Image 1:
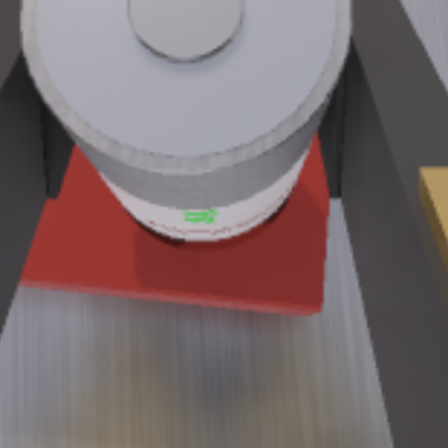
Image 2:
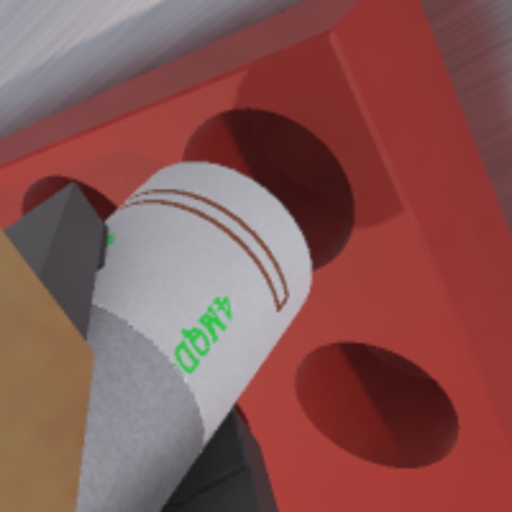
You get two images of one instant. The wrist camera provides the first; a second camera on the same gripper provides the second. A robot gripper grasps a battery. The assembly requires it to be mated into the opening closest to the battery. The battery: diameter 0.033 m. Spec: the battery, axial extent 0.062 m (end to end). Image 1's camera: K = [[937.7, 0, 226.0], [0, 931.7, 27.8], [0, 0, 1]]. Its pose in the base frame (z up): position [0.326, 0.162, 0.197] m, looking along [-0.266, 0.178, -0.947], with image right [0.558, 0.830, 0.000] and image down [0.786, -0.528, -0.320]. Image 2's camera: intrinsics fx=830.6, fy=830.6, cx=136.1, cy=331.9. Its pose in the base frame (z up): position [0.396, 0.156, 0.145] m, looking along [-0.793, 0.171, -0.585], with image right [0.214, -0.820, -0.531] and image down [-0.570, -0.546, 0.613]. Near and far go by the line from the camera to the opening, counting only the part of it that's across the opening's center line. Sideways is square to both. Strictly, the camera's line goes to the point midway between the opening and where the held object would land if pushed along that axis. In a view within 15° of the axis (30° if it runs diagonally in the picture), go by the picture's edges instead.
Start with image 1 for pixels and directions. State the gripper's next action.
It's lined up and straight, so guide it straight in.

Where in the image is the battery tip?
(202, 136)

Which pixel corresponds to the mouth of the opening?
(204, 154)

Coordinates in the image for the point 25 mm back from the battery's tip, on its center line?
(197, 98)

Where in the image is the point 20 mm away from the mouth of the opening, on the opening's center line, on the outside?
(201, 130)

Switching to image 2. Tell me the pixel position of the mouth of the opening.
(263, 196)

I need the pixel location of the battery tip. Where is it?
(220, 248)

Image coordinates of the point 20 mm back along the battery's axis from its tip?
(158, 321)

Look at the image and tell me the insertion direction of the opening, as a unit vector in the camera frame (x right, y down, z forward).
[0.53, -0.61, 0.58]

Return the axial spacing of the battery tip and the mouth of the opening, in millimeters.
17.2

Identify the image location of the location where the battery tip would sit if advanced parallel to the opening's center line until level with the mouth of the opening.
(265, 195)

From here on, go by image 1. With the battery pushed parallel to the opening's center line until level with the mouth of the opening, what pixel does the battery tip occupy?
(204, 157)

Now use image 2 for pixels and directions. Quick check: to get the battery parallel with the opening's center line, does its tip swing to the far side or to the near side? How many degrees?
0°
